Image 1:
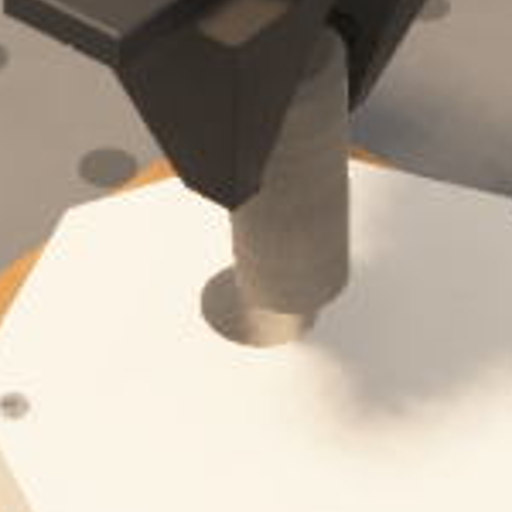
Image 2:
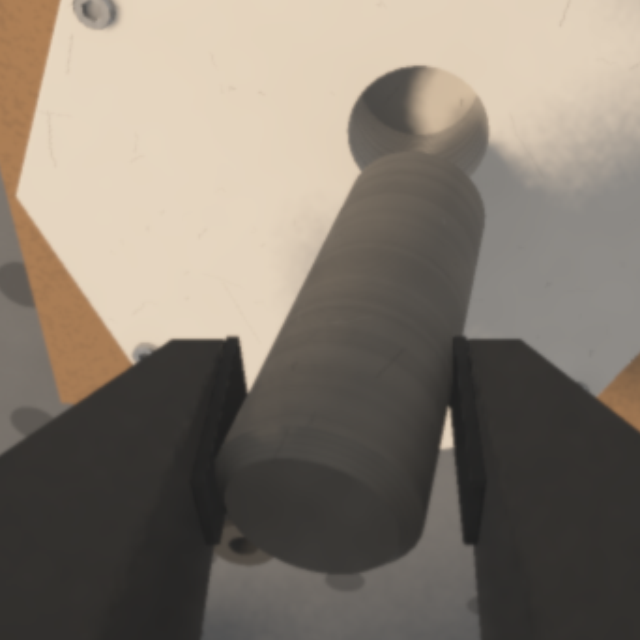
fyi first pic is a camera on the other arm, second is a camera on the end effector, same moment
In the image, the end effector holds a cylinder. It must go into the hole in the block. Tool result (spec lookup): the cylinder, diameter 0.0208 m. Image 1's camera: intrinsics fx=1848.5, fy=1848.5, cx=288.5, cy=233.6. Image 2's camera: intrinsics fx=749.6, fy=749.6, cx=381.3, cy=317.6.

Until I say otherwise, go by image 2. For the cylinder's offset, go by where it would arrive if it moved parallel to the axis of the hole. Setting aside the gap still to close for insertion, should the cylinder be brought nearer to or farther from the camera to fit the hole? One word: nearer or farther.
nearer
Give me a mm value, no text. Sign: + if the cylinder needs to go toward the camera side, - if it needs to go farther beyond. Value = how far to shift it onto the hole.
6.6
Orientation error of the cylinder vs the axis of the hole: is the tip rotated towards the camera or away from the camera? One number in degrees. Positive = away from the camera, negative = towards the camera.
0
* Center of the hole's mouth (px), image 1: (259,303)
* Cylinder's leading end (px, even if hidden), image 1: (292,274)
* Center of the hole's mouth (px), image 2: (418,135)
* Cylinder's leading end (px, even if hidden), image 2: (417,208)
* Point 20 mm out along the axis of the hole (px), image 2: (416,198)
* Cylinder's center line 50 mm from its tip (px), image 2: (332,456)
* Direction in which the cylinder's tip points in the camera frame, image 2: [0.21, -0.61, 0.77]
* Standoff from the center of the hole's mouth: 11.4 mm
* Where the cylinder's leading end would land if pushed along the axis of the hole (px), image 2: (418,173)
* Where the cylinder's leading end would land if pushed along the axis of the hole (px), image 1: (289,318)
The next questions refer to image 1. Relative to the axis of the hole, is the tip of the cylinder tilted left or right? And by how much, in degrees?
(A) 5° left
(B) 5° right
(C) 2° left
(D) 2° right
B
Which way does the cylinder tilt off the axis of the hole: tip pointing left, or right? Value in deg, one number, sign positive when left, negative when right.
-5
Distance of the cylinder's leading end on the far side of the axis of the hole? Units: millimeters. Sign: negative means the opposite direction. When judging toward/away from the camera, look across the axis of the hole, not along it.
-3.3
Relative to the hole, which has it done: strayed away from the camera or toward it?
toward
